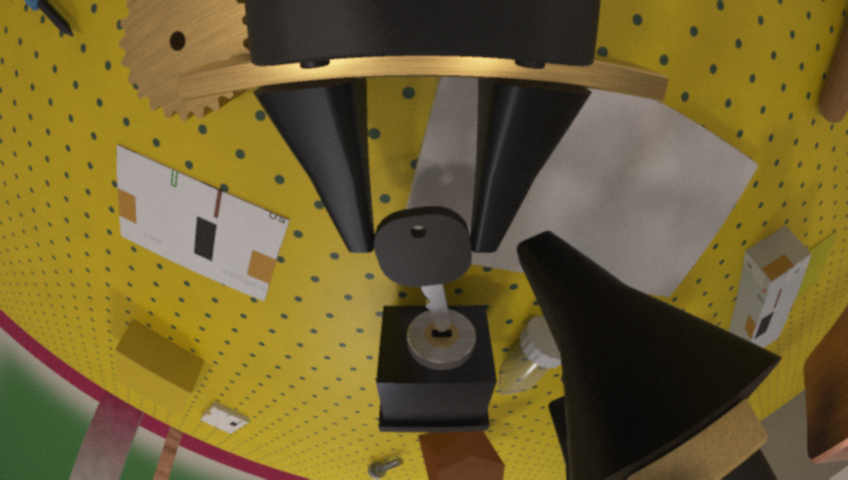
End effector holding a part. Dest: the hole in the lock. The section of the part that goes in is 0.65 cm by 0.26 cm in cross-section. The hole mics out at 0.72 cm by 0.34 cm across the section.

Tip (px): [442, 328]
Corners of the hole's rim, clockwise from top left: [431, 329], [451, 329], [452, 337], [431, 337]
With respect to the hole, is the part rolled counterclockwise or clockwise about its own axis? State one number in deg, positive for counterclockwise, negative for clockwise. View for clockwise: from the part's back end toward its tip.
0
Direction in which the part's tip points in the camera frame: [0.17, 0.74, 0.64]
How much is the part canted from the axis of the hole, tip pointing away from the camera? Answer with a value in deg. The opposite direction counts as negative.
+4
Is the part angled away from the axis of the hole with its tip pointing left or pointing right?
Right
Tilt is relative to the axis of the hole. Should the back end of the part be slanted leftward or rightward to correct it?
It should be slanted rightward.
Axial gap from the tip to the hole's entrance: 3.1 mm
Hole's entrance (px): [441, 333]
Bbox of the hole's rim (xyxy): [431, 329, 452, 337]
